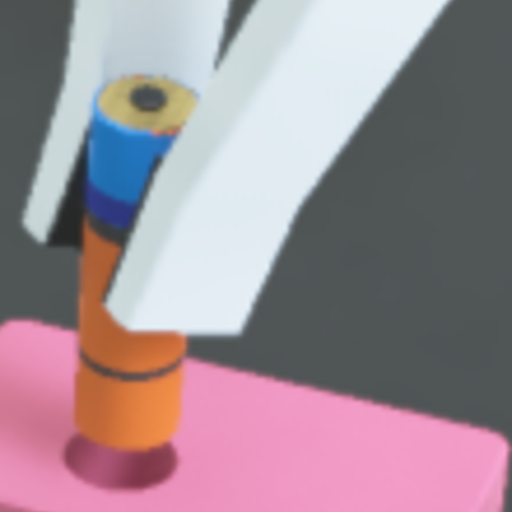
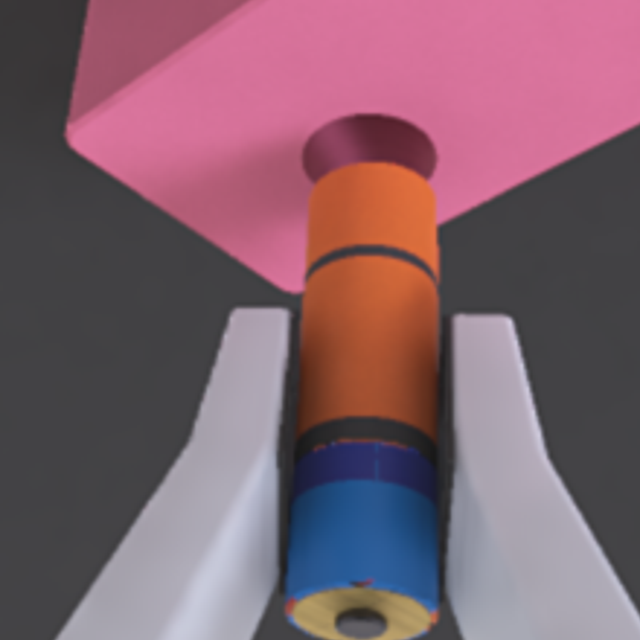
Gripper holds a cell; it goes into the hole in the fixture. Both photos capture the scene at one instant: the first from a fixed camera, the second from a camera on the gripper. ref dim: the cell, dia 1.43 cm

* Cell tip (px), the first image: (126, 420)
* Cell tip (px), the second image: (372, 202)
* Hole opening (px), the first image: (120, 457)
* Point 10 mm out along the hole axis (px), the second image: (367, 228)
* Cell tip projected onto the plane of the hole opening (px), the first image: (123, 458)
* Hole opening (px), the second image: (369, 160)
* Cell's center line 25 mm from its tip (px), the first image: (137, 265)
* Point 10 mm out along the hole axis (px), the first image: (124, 396)
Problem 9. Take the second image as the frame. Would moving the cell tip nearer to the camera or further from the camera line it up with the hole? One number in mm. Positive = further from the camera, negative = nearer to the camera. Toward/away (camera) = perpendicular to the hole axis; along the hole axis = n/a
0.2
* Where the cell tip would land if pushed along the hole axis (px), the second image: (373, 158)
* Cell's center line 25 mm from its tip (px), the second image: (367, 391)
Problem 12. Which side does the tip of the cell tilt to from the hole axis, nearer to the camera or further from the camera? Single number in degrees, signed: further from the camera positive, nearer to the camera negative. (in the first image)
0.0
